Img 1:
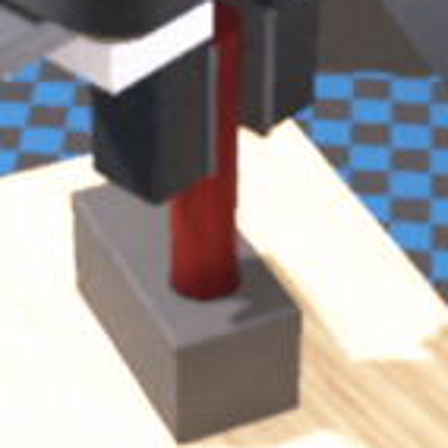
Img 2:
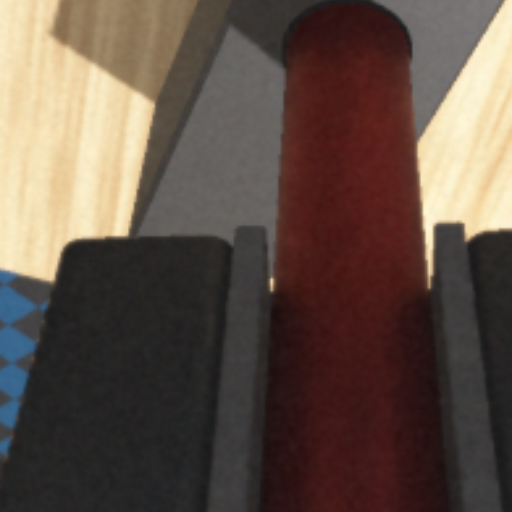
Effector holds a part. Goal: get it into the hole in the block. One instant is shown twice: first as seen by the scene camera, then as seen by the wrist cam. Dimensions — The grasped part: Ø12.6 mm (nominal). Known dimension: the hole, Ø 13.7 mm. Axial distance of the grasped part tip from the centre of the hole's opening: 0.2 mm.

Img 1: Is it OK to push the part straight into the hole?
Yes. It's lined up and straight, so guide it straight in.
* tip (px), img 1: (204, 278)
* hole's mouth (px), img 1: (205, 278)
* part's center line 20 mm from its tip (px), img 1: (204, 193)
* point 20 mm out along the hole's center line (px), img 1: (204, 193)
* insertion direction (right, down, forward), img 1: [-0.07, 0.76, 0.64]
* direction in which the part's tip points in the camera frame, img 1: [-0.07, 0.76, 0.64]
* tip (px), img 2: (347, 53)
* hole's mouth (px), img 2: (346, 51)
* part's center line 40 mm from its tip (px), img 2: (352, 380)
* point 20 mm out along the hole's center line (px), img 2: (348, 187)
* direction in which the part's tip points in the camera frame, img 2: [-0.03, -0.59, 0.80]
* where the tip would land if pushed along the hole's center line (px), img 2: (347, 52)
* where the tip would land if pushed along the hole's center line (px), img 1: (204, 278)
